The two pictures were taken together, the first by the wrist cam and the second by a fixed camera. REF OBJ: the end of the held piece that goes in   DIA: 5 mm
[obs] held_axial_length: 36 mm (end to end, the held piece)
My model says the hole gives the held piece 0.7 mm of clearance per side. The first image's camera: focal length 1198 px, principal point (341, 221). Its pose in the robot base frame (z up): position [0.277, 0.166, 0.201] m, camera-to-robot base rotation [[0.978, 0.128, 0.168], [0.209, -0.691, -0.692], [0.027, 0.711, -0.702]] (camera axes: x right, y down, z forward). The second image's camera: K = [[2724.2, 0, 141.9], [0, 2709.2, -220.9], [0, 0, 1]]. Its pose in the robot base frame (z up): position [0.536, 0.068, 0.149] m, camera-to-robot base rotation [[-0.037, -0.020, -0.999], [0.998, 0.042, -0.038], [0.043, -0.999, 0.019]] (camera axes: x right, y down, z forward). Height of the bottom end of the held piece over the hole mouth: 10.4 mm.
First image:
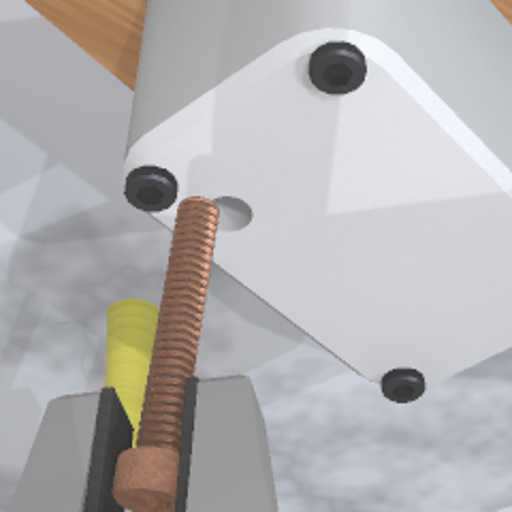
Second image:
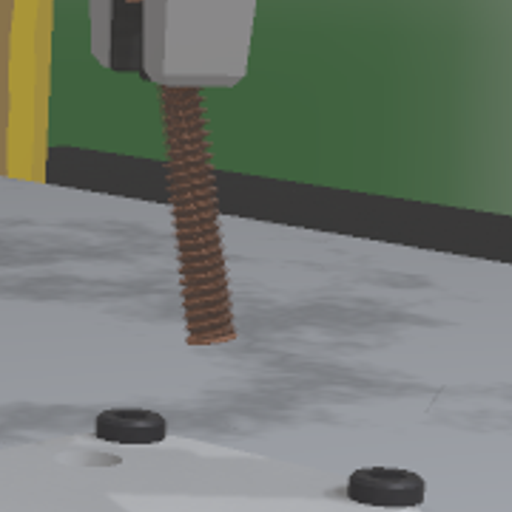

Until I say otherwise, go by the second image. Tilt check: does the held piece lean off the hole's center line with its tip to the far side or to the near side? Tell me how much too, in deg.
Near side, 4 deg
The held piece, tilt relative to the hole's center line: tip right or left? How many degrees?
Right, 10 deg
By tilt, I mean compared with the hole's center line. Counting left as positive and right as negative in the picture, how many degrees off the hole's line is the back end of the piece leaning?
10°
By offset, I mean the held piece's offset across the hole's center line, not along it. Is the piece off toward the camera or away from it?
away
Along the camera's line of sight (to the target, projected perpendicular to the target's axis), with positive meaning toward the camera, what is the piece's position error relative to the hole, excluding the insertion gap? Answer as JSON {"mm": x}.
{"mm": -4.2}
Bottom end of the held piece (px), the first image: (199, 207)
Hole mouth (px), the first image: (227, 214)
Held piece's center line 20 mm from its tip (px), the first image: (173, 358)
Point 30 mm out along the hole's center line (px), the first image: (217, 404)
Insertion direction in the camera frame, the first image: [-0.03, -0.71, 0.70]
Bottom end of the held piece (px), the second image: (211, 341)
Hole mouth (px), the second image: (87, 458)
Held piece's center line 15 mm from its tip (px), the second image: (191, 179)
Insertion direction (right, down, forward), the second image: [-0.04, 1.00, -0.02]
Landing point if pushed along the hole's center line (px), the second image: (207, 453)
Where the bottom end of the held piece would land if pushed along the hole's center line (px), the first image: (203, 148)
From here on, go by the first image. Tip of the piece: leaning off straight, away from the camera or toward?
Toward
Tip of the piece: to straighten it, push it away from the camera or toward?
Away
